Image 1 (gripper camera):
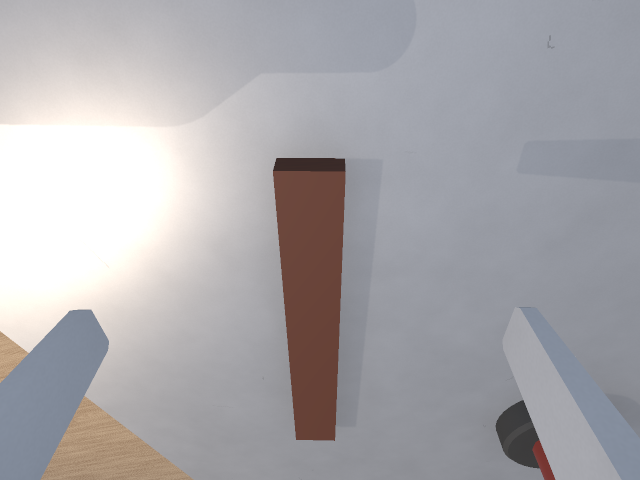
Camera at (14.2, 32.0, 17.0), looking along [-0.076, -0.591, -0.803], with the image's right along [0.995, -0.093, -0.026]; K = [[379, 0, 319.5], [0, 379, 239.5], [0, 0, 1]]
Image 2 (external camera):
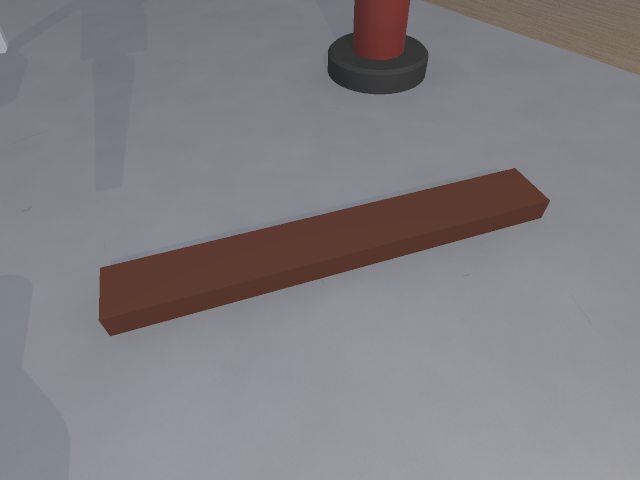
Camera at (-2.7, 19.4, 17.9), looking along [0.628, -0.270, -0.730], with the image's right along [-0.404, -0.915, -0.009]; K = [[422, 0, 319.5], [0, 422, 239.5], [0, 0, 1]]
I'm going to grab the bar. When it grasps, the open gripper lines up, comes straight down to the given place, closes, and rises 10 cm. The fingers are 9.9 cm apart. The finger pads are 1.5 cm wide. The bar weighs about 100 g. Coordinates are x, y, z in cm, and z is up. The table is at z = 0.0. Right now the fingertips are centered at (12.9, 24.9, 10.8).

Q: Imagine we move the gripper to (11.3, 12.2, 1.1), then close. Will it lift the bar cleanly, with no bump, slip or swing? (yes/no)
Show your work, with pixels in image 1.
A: Open fingertips: (233, 341) and (385, 341)
Their height above the table: 1.1 cm
Way in: clear.
The fingers overlap it by 0.3 cm from their tips.
Width at the pads: 3.2 cm
Once gripped, the pads press on it head-on.
Weight: about 100 g
Center of mass: (313, 337), 0.1 cm horizontally from the middle of where it's gripped
The pads can hold that.
Answer: yes

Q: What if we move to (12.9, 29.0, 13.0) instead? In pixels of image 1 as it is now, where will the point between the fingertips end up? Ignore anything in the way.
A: (250, 248)

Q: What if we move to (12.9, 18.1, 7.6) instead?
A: (325, 375)

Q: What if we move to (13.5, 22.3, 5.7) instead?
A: (331, 268)

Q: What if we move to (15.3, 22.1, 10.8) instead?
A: (394, 388)

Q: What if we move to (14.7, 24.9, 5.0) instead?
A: (359, 200)

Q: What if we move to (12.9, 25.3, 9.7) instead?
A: (301, 284)

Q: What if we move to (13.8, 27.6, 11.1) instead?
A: (324, 242)

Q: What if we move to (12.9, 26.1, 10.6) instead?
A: (293, 282)
